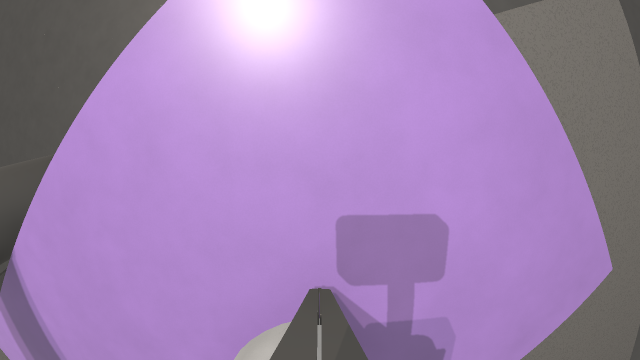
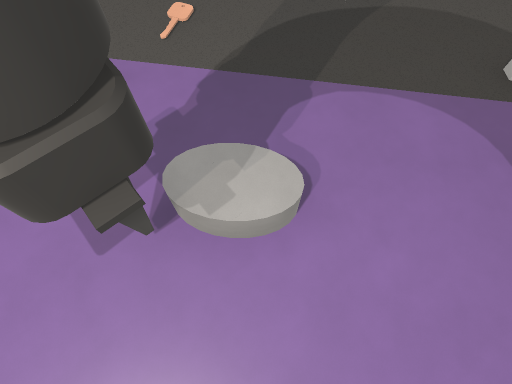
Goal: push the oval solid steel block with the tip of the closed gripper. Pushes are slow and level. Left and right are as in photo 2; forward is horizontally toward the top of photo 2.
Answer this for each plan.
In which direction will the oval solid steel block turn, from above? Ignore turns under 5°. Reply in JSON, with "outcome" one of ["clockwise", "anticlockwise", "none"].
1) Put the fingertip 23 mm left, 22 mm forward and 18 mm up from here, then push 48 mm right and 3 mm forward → {"outcome": "none"}
